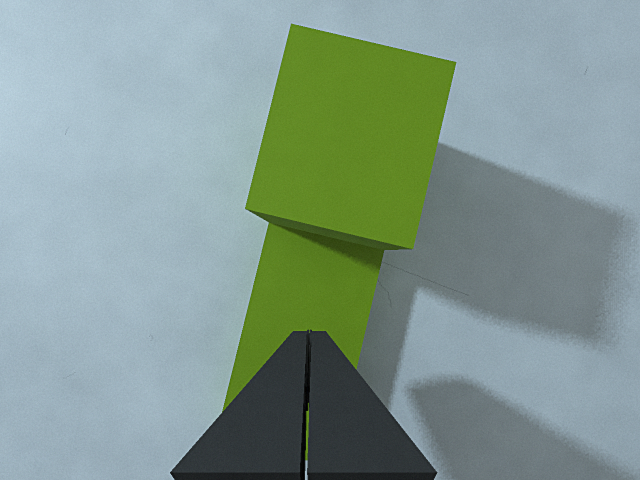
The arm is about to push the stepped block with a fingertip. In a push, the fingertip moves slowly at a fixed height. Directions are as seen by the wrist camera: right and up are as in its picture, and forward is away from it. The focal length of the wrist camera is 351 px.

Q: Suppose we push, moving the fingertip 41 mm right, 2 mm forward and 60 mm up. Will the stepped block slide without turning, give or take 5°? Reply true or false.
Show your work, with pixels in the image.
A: The push goes from (309, 342) to (419, 182).
In the image, it goes mostly up.
The center of mass is at (333, 209).
The push's line passes right of the center of mass.
Pushing up, right of the center of mass, turns it counterclockwise.
Answer: false

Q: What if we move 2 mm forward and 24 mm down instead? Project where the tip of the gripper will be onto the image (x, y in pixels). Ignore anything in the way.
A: (310, 404)

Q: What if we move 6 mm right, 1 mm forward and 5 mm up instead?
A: (326, 327)

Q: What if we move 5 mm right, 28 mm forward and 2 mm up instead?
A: (321, 319)

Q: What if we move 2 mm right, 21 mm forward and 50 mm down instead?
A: (316, 443)

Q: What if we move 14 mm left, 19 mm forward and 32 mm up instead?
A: (278, 254)

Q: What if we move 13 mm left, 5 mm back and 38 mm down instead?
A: (273, 453)
